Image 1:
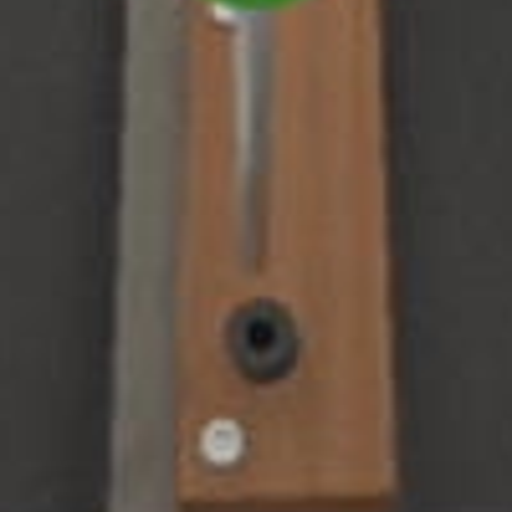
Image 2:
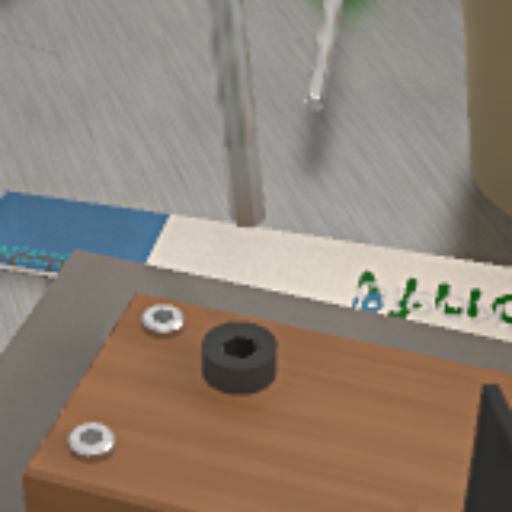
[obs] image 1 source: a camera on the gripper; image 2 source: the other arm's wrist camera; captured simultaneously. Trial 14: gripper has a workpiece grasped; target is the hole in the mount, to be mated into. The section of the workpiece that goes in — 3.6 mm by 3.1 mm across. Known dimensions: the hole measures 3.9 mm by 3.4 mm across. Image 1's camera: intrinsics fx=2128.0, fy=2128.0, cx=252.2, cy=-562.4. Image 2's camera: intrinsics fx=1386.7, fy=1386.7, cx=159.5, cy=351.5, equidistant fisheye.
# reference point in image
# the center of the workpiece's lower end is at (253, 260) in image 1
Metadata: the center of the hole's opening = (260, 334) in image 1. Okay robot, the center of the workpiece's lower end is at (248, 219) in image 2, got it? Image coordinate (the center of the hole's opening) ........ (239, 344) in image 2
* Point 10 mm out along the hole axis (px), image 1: (248, 298)
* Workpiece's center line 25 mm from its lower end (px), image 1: (253, 172)
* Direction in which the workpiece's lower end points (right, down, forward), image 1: [0.00, 0.64, 0.77]
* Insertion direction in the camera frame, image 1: [0.13, 0.69, 0.72]
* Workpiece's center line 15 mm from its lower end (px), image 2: (233, 94)
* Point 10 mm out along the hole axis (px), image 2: (241, 269)
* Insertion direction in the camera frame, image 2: [0.02, 0.77, 0.64]
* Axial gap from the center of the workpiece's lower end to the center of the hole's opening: 17.4 mm
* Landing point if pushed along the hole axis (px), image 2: (244, 355)
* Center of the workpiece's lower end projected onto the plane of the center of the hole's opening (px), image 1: (273, 324)
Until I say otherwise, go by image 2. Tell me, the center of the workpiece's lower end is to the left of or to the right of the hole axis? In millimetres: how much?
0.5 mm right
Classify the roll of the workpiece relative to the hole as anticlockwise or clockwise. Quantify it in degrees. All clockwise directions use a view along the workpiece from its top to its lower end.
Hard to tell from this view: somewhere between 5 deg clockwise and 31 deg anticlockwise. I'd look again from closer, or from another side.
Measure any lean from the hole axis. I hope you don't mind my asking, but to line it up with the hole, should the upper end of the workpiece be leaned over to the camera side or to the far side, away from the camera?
Far side
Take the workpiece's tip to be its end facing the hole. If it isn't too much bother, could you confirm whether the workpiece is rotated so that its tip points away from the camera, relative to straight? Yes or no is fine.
Yes
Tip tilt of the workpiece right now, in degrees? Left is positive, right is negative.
-6°
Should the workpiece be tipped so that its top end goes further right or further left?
right
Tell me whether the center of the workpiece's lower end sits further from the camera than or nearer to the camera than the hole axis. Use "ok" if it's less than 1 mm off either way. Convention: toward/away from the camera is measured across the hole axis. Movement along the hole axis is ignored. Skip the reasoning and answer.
Nearer
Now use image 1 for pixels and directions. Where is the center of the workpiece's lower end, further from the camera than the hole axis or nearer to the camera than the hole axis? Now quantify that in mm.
0.4 mm further
